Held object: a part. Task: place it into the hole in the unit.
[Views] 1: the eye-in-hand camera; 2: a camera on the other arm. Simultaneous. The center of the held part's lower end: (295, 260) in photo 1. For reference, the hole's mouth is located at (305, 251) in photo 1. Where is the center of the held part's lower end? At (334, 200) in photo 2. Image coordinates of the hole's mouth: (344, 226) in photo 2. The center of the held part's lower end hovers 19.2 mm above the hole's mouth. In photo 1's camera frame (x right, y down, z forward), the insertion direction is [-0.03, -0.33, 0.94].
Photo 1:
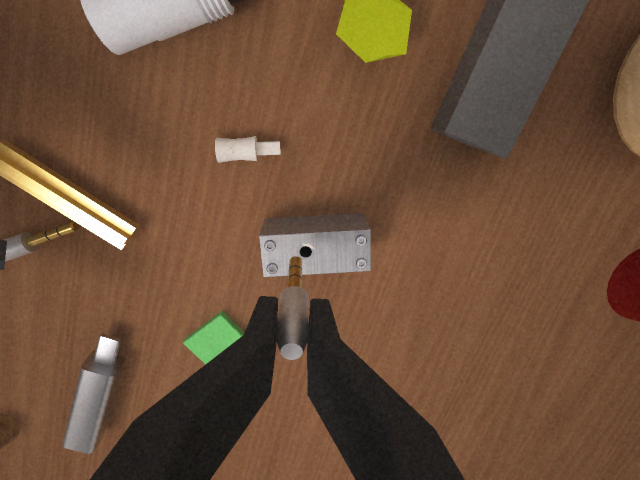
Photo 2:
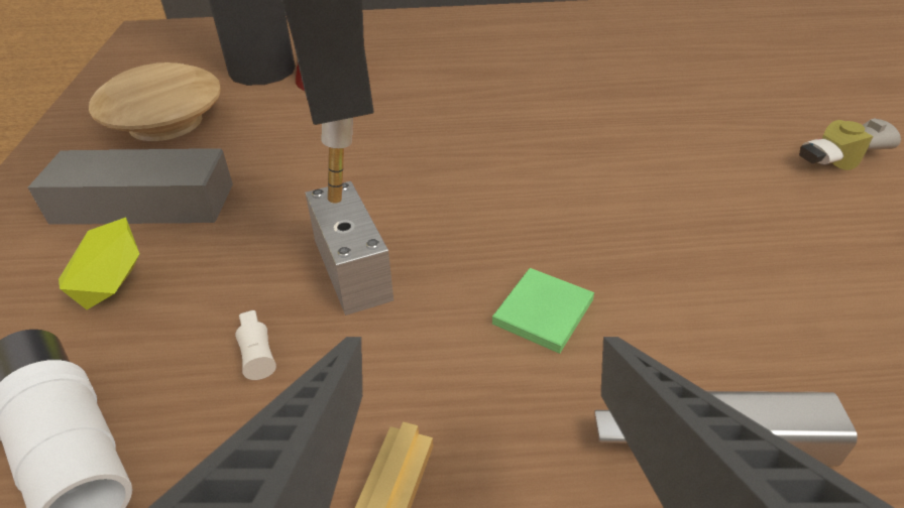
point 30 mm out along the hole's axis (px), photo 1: (305, 275)
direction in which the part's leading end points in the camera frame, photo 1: [-0.03, -0.49, 0.87]
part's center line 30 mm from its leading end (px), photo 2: (336, 140)
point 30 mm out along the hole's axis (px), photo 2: (335, 173)
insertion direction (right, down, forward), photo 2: [0.02, 0.75, 0.66]
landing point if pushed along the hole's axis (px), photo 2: (340, 234)
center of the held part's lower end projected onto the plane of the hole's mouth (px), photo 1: (296, 246)
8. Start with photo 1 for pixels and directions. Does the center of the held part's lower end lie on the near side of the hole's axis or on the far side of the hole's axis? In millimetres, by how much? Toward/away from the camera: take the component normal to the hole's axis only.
near side, 2.8 mm
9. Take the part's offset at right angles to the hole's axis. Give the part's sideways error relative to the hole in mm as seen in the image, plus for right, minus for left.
-4.9 mm
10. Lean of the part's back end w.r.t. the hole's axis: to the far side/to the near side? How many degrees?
far side, 9.6°
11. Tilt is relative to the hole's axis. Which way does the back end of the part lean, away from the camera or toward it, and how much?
Away from the camera, 9.6 degrees.
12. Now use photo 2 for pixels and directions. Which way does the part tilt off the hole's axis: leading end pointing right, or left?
left
